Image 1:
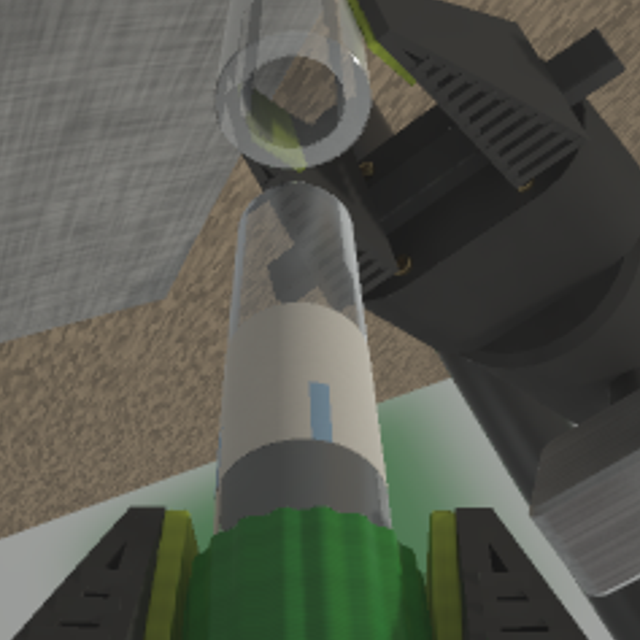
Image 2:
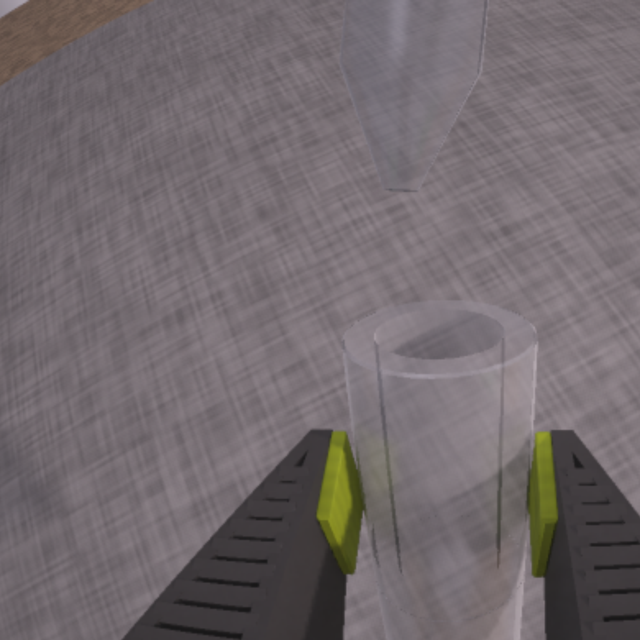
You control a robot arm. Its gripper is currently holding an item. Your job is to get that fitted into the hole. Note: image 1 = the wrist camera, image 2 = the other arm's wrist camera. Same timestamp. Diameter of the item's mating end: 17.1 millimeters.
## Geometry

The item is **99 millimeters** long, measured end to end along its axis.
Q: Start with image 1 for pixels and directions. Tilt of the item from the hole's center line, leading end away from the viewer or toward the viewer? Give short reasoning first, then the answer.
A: If it were straight, the item would be seen about 32° from end-on
It's seen about 24° from end-on
Its back end leans 32 - 24 = 8° toward the viewer, so its leading end points away from the viewer
Final answer: Away

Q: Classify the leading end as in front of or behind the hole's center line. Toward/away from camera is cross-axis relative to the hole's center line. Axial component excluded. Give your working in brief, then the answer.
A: Image 1: leading end at (294, 193), hole at (292, 103)
Image 2: leading end at (400, 190), hole at (439, 331)
Let g be the gap along the axis, d the offset away from image 1's camera, and s the offset to the right in image 1
s ≈ 0.4 mm
In image 1 it looks 14.7 mm out along the axis: 0.44 g + 0.9 d = 14.7
In image 2 it looks 17.6 mm out along the axis: 0.92 g - 0.26 d - 0.28 s = 17.6
Solving: g = 21.0 mm, d = 6.1 mm
Final answer: Behind

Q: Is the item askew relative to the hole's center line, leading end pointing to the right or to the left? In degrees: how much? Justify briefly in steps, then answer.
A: Leading end at (294, 193)
50 mm back along its center line: (297, 368)
If it were straight, that would be at (298, 410)
The difference has a component of 0.5 px to the right
At about 8.33 px/mm, that's 0.5 / 8.33 = 0.1 mm
Its back end leans asin(0.1 / 50) = 0° that way
Final answer: 0°
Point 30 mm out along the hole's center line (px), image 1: (292, 190)
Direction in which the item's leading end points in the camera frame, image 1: [-0.10, -0.64, 0.76]
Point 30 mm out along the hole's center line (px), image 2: (434, 114)
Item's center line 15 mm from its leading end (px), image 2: (410, 70)
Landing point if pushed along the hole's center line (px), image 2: (408, 345)
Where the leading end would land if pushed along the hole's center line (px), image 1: (294, 133)
